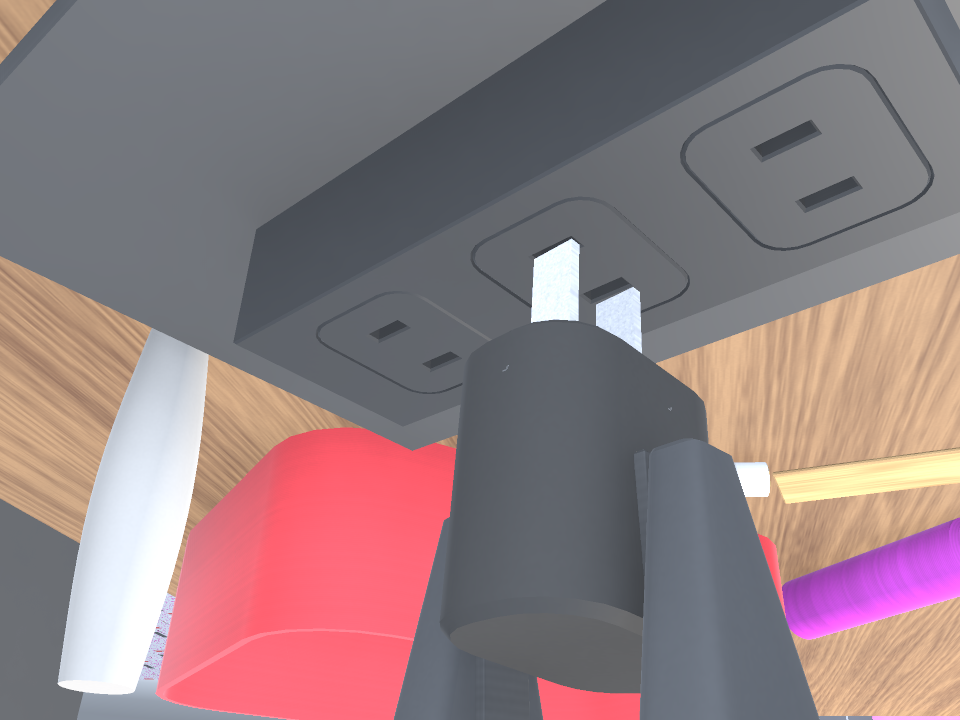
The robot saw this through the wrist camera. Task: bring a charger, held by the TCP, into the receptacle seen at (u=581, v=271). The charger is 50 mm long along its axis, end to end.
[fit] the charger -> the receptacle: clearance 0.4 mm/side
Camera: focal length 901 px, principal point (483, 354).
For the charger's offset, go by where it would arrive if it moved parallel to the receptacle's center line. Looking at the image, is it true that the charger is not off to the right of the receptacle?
No

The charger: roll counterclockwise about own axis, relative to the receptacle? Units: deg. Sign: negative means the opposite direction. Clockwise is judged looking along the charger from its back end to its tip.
3

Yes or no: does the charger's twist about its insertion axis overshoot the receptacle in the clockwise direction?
No

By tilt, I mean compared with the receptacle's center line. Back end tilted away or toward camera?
toward

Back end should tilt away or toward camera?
away

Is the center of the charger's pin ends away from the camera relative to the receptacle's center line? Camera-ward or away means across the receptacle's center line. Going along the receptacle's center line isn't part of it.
No
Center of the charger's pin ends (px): (587, 273)
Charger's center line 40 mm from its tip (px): (585, 565)
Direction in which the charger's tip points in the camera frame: [0.07, -0.83, 0.55]
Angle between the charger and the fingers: 6°
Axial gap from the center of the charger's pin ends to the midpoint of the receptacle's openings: 10 mm
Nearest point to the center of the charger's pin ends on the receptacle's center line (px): (583, 326)
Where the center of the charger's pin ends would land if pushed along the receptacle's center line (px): (586, 216)
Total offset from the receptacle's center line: 13 mm
